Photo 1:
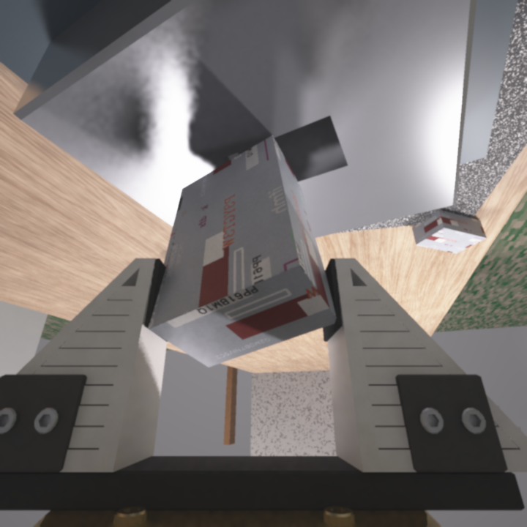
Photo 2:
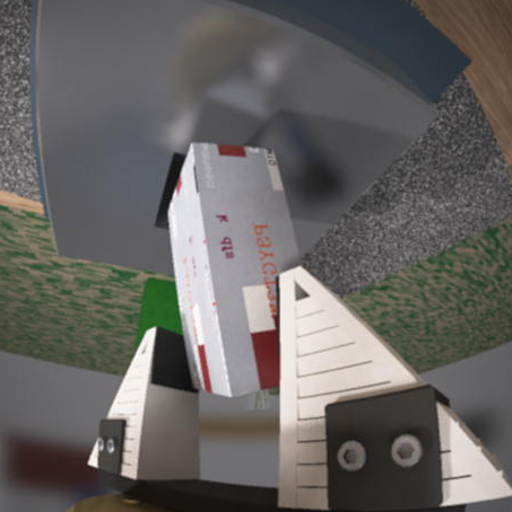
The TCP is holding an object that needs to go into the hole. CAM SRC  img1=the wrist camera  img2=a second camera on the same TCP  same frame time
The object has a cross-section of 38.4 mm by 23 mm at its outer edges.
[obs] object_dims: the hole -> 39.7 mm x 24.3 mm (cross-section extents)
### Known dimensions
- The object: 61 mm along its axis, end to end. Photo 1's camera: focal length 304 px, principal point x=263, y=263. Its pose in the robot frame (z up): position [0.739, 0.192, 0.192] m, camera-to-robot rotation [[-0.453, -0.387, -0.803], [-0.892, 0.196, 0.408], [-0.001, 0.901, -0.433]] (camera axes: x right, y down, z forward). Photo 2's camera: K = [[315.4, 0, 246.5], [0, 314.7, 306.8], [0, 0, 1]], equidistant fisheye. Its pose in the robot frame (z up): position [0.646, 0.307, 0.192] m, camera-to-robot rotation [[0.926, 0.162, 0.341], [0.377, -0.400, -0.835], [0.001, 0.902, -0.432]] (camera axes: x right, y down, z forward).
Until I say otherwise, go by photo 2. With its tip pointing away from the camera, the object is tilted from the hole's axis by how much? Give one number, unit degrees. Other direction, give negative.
-15
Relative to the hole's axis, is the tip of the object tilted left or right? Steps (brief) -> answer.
Tip at x=213, y=182
50 mm back along its center line: x=240, y=343
If it were straight, that would be at x=201, y=334
The difference has a component of 44.7 px right
At about 3.96 px/mm, that's 44.7 / 3.96 = 11.3 mm
Its tail end leans asin(11.3 / 50) = 13° that way, so its tip points left
Answer: Left
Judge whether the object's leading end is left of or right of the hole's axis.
Right
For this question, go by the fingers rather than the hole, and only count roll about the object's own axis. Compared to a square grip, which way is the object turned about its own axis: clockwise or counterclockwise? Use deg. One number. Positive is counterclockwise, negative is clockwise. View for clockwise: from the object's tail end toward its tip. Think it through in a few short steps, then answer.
Across its tip, its midline runs from x=177, y=182 to x=247, y=184
Square in the fingers, that would run from x=186, y=171 to x=237, y=192
So it's rolled about 29° counterclockwise
Answer: 29
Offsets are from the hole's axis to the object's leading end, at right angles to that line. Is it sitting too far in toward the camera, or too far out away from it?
Too far in toward the camera
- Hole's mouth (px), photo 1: x=286, y=161
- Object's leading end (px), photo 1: x=242, y=187
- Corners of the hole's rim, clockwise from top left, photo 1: x=223, y=158, x=330, y=115, x=348, y=165, x=255, y=195
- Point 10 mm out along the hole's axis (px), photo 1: x=287, y=183
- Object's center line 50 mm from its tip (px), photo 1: x=244, y=288
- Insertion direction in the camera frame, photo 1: [0.00, -0.90, 0.43]
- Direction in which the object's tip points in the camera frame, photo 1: [-0.06, -0.70, 0.71]
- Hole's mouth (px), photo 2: x=194, y=200
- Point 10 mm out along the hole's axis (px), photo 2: x=191, y=221
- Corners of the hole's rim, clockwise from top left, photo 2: x=174, y=152, x=245, y=171, x=210, y=238, x=154, y=226
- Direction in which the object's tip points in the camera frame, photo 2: [-0.17, -0.98, 0.14]
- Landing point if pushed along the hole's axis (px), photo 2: x=215, y=168
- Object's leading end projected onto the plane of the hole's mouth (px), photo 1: x=242, y=172
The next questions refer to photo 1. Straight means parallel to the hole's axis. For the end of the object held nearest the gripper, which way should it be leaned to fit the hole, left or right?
left
